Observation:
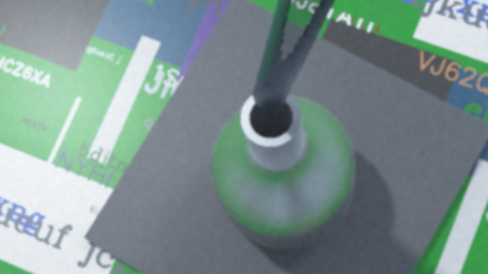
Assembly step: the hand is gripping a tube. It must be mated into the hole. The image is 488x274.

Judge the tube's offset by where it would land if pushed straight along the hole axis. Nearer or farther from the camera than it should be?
farther
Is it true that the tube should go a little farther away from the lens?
No
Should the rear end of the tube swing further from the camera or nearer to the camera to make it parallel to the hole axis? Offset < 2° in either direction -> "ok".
Further
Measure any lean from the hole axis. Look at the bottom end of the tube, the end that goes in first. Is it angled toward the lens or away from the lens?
away
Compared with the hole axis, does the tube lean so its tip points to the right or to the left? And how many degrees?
Left, 7°
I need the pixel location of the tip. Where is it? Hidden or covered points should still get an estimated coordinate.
(269,94)
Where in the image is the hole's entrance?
(270,117)
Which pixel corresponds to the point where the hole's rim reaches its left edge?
(249,122)
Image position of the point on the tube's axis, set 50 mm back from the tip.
(284,54)
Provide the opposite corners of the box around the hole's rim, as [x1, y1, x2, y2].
[249, 96, 292, 138]
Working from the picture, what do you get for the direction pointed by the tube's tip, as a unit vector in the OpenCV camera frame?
[-0.04, 0.05, 1.00]
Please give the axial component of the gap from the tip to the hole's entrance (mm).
4.0 mm
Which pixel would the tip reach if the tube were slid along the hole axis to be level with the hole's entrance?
(270,98)
